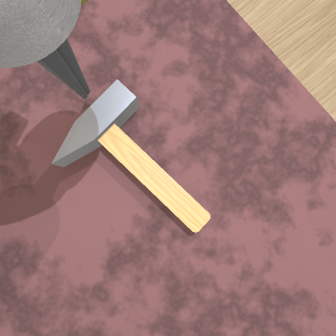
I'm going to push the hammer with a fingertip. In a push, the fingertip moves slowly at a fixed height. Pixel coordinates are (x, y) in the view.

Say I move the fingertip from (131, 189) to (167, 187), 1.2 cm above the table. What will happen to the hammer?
It slides, and turns counterclockwise by about 10° (seen from above).
